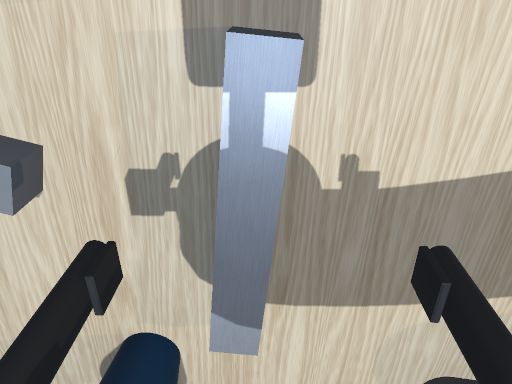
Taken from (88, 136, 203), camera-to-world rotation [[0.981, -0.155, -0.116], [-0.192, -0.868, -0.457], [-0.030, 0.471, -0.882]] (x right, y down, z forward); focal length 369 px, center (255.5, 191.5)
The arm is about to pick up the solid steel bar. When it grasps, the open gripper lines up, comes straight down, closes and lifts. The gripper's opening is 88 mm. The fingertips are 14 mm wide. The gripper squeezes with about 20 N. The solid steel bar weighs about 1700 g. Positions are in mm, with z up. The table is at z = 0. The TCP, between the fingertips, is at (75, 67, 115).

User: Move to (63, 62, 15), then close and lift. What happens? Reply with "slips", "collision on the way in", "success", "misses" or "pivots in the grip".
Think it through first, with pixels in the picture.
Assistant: Open fingertips: (167, 154) and (327, 156)
Their height above the table: 15 mm
Way in: clear.
The fingers overlap it by 17 mm from their tips.
Width at the pads: 34 mm
Once gripped, the pads press on it about 5° from head-on.
Weight: about 1700 g
Center of mass: (247, 216), 39 mm horizontally from the middle of where it's gripped
That's more twist than the pads can resist.
Answer: pivots in the grip
